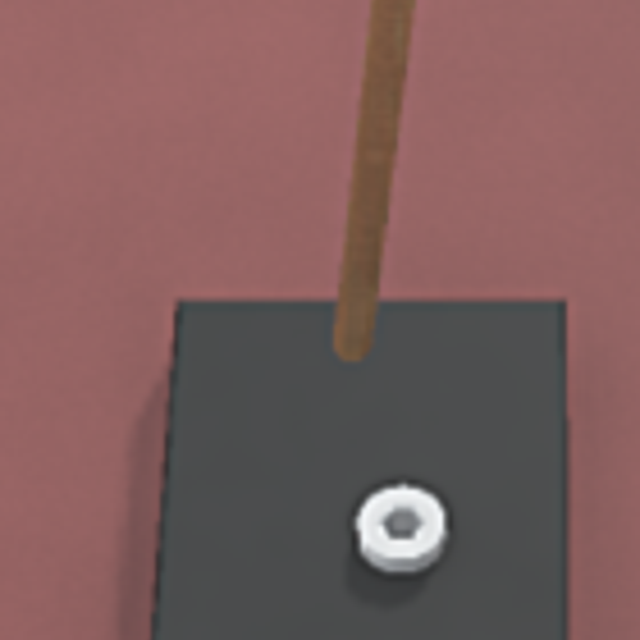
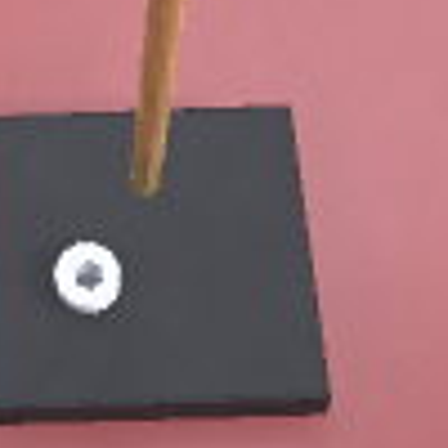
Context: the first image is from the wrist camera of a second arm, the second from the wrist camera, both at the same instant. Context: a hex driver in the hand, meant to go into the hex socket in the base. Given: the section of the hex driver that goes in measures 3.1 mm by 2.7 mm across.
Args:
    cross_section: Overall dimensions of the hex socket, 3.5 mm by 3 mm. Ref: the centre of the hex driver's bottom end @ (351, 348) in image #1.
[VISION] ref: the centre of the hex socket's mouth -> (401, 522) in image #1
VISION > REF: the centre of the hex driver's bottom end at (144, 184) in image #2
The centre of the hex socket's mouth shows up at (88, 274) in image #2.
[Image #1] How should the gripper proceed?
Tilt the hex driver's top 6° to the left, pivoting on its tip. Shift the hex driver 3.3 mm to the right and 6.1 mm nearer to the camera. Then push it straight in.
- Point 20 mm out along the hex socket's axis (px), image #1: (396, 378)
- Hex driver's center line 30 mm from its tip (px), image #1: (381, 102)
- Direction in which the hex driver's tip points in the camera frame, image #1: [-0.06, 0.54, 0.84]
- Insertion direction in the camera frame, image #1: [0.04, 0.55, 0.83]
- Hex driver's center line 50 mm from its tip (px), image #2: (163, 19)
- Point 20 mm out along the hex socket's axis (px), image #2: (91, 205)
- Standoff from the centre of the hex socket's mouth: 16.0 mm
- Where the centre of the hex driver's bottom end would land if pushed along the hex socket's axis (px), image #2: (138, 239)
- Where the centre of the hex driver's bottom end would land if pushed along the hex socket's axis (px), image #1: (358, 463)

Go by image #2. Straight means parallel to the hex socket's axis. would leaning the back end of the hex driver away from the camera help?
yes

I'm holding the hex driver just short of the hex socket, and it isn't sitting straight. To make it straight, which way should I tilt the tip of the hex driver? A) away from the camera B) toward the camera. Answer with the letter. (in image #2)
B
